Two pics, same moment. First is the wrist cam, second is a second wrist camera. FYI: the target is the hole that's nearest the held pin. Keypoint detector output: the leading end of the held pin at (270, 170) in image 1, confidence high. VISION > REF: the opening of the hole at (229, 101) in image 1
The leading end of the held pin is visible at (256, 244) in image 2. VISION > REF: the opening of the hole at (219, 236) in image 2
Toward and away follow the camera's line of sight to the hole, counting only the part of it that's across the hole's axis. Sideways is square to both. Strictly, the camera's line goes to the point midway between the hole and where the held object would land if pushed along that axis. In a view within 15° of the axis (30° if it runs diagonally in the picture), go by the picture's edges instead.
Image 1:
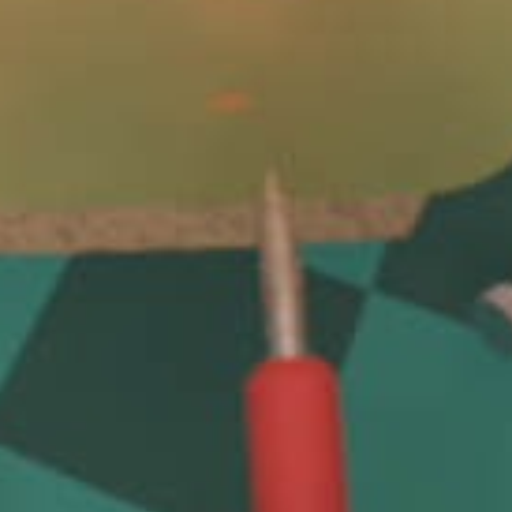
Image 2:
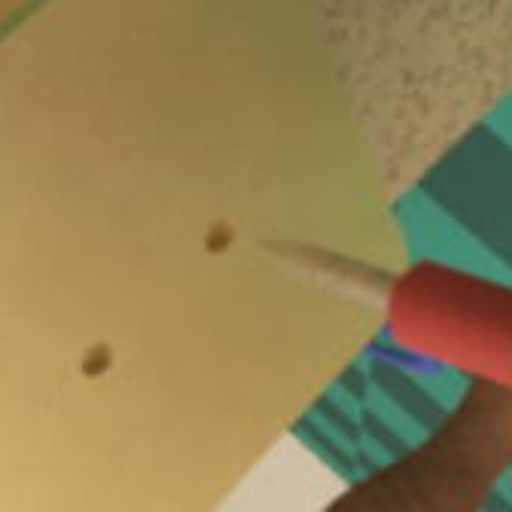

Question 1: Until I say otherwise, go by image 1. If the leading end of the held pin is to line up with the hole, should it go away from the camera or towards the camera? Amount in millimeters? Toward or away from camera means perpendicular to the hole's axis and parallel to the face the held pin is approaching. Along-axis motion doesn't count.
1.6 mm towards

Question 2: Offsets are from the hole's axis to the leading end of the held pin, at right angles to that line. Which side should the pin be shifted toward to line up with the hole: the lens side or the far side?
the lens side

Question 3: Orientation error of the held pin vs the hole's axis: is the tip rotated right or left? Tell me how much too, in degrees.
1° right

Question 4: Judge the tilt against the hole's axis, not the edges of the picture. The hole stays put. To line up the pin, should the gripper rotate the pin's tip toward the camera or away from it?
Rotate the tip 12° away from the camera.
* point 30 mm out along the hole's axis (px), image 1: (255, 333)
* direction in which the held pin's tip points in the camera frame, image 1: [-0.04, -0.91, 0.42]
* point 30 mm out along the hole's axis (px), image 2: (372, 346)
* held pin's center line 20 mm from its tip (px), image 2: (384, 291)
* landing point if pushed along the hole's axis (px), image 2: (212, 212)
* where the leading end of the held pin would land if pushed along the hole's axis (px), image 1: (261, 104)

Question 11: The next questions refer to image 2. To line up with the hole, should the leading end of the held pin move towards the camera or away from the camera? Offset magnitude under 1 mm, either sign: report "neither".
away

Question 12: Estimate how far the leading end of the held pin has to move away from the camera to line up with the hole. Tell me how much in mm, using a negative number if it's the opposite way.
3.6
